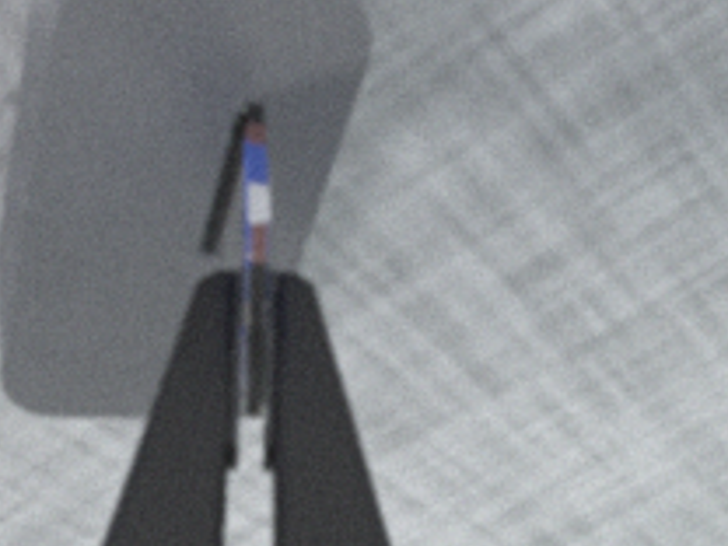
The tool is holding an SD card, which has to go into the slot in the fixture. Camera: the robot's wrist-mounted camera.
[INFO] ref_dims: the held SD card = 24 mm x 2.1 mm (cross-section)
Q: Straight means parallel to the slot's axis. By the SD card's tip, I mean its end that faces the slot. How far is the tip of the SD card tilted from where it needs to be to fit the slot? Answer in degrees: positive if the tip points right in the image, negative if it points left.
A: +6.0°
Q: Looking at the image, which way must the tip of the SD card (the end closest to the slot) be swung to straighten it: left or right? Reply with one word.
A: left
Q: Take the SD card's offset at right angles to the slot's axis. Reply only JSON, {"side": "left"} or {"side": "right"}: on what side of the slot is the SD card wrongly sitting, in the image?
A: {"side": "right"}
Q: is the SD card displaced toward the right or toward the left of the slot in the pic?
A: toward the right
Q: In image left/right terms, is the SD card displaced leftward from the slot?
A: No
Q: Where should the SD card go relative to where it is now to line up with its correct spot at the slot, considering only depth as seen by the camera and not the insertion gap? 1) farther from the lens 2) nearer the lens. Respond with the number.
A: 1
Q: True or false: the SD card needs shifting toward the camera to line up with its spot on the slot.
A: False
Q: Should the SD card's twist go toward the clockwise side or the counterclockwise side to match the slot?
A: clockwise
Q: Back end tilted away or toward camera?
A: toward
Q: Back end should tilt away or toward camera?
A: away
